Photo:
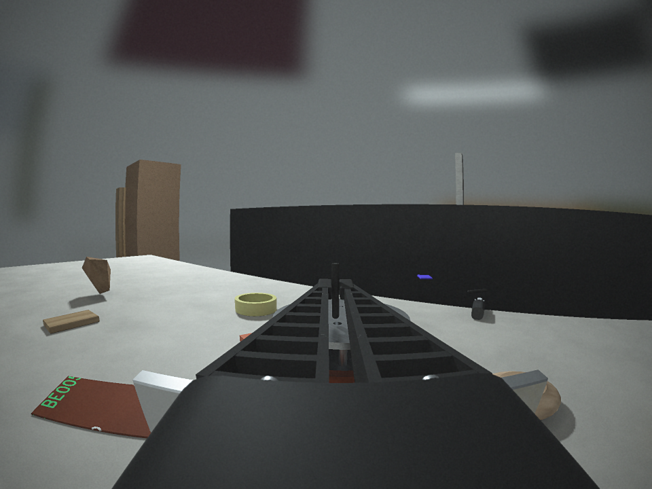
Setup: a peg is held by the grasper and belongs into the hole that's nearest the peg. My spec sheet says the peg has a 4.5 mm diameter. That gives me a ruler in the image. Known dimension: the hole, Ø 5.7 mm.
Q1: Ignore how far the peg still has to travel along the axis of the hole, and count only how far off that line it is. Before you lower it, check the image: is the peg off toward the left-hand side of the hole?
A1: Yes
